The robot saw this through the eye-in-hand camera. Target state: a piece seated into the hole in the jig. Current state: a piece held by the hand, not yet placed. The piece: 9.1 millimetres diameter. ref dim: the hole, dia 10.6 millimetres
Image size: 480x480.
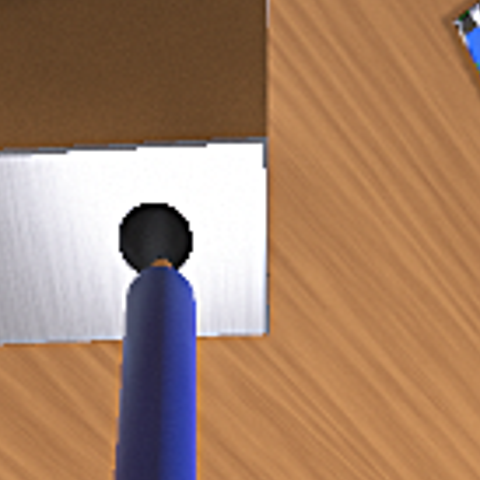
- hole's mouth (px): x=155, y=240
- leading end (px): x=162, y=259
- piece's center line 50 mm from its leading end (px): x=156, y=449
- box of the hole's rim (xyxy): [117, 200, 193, 277]
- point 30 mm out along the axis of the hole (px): x=145, y=376
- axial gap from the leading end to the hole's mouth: 4.3 mm
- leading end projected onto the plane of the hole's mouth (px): x=163, y=241

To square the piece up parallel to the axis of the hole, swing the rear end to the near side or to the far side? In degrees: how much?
far side, 9°

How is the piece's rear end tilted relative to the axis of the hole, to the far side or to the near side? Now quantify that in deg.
near side, 9°

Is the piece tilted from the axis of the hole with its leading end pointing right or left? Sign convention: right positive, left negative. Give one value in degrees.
-1
